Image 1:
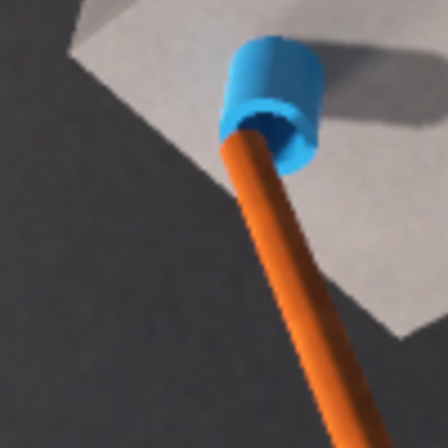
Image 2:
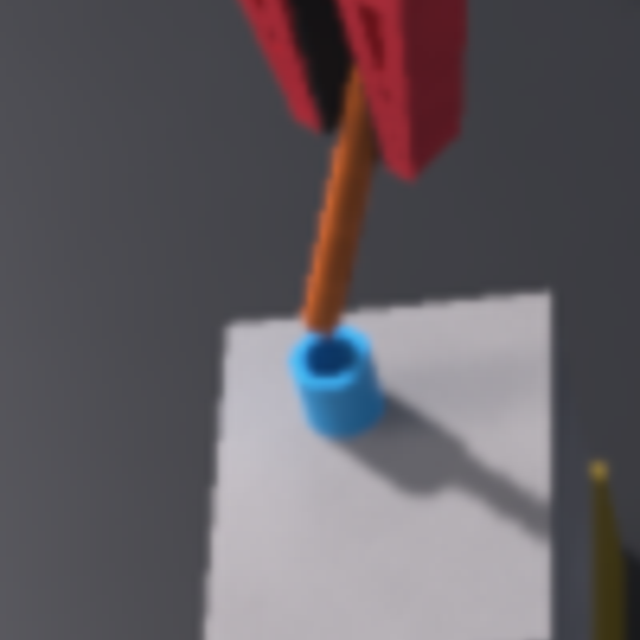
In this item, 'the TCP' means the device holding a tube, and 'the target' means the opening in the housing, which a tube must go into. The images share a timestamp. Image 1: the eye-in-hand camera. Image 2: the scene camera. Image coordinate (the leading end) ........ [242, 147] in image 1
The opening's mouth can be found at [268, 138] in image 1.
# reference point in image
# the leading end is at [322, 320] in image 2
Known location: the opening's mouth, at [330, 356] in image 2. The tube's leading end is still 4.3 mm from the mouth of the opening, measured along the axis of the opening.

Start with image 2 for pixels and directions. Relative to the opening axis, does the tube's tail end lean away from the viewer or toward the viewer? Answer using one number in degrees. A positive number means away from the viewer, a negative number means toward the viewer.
-17
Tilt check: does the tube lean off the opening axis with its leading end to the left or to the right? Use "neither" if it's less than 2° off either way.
left
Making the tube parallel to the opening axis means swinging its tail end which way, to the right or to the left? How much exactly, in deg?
left, 12°
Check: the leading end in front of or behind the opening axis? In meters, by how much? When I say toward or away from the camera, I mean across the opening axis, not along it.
behind, 0.003 m
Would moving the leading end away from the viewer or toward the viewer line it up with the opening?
toward
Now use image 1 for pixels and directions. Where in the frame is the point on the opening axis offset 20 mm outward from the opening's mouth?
[250, 258]
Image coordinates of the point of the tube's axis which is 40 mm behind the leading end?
[344, 398]
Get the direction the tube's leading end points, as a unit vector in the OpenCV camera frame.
[-0.32, -0.75, 0.58]
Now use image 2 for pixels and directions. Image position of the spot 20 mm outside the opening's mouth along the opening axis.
[303, 265]
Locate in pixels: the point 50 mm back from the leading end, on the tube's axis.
[358, 147]
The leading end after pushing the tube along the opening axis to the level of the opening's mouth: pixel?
[328, 339]
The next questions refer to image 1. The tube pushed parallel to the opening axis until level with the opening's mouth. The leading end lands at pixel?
[246, 123]
